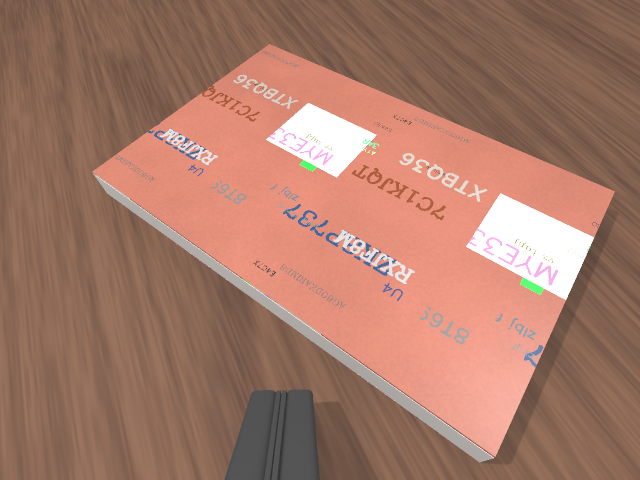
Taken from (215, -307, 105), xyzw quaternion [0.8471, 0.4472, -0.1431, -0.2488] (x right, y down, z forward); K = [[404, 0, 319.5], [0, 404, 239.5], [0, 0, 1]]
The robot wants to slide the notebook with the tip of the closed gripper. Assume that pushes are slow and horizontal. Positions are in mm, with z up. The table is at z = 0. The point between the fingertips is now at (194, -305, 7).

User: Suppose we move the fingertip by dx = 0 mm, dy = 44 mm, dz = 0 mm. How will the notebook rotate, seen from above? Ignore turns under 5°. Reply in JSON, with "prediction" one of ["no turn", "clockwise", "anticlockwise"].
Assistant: {"prediction": "anticlockwise"}
